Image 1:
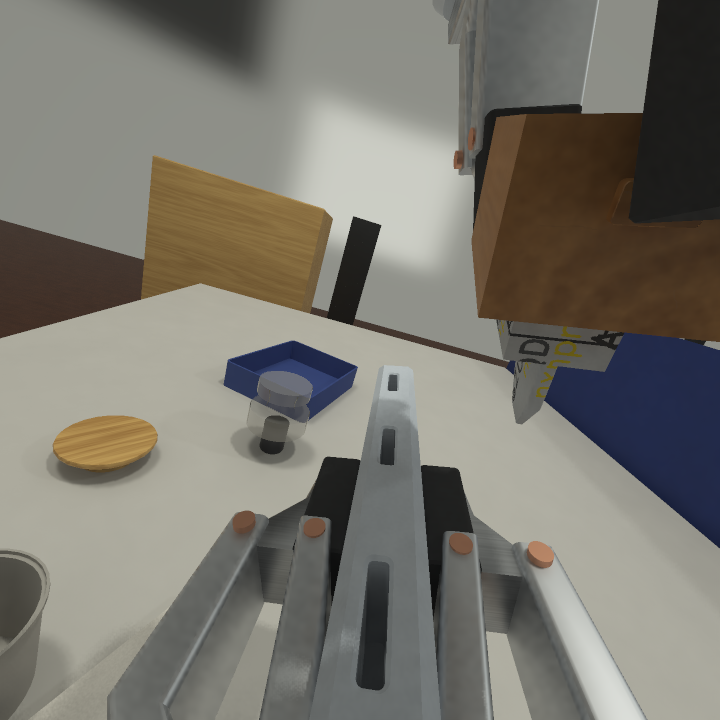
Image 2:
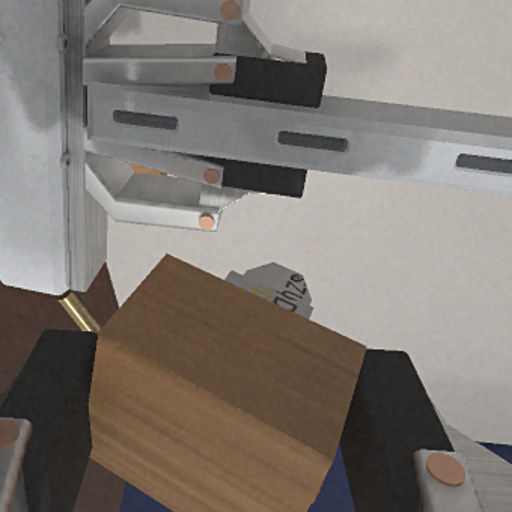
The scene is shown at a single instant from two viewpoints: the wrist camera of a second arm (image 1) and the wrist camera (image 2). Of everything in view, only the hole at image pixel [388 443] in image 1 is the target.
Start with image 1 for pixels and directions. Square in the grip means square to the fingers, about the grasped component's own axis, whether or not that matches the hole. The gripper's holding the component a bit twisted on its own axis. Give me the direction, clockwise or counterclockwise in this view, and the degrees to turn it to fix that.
Counterclockwise, 12°

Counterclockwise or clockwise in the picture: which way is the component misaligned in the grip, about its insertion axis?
clockwise

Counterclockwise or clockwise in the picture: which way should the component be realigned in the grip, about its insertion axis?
counterclockwise

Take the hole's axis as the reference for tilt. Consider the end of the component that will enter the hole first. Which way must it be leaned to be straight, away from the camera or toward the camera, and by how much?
Toward the camera, 16°

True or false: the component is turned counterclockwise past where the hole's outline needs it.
False

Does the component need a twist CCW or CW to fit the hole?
It needs a 7° twist CCW.

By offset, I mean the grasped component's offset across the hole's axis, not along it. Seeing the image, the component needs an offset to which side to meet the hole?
The left

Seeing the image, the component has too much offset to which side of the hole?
The right
